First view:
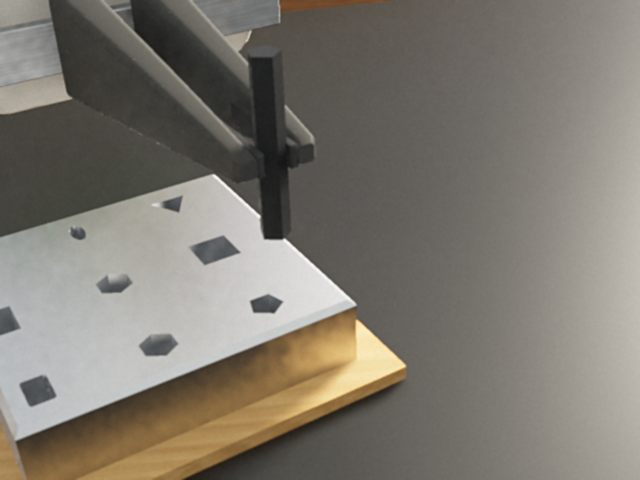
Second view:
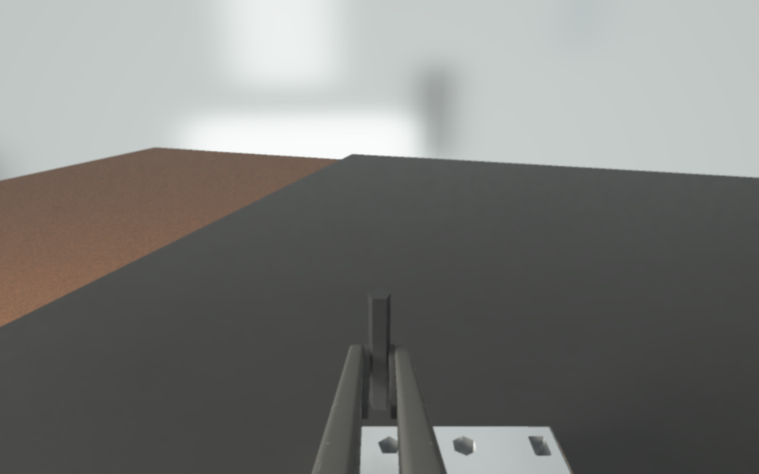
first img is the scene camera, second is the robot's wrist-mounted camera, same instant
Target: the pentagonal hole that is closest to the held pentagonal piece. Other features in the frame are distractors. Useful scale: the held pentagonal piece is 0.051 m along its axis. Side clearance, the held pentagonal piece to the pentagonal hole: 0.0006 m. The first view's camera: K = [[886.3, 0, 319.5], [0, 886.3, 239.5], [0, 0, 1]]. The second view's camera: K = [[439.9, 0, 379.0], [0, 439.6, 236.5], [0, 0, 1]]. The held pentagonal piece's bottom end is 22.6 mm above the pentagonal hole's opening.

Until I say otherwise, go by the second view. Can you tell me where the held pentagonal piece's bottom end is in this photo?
(379, 403)

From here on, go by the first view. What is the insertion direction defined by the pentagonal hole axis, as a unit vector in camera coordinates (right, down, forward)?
[0.03, 0.84, 0.54]

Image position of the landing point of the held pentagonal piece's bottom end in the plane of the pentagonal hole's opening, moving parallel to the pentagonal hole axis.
(279, 300)

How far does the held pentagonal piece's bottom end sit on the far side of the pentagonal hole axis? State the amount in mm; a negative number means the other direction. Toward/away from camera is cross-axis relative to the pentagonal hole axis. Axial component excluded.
2

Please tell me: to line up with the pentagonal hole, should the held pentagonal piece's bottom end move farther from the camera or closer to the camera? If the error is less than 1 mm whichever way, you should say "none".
Closer

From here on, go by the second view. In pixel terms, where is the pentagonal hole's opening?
(389, 445)

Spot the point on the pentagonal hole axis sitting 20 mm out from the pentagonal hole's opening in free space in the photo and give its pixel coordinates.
(389, 409)

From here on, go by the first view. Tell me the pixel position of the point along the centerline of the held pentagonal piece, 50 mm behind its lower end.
(263, 57)

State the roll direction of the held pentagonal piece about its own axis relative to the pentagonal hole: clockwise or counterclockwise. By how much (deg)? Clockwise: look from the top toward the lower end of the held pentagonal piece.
0 degrees

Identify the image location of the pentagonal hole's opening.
(265, 304)

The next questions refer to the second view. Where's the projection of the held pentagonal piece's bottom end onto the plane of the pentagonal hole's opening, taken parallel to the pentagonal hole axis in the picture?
(379, 444)

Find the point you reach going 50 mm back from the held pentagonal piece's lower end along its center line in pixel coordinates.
(379, 297)

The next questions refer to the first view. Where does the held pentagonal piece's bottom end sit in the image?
(275, 233)

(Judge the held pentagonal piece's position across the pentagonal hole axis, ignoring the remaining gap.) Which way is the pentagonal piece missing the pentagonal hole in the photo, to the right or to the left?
It's missing it to the right.

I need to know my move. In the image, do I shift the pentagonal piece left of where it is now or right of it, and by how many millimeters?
Left of it, 4 mm
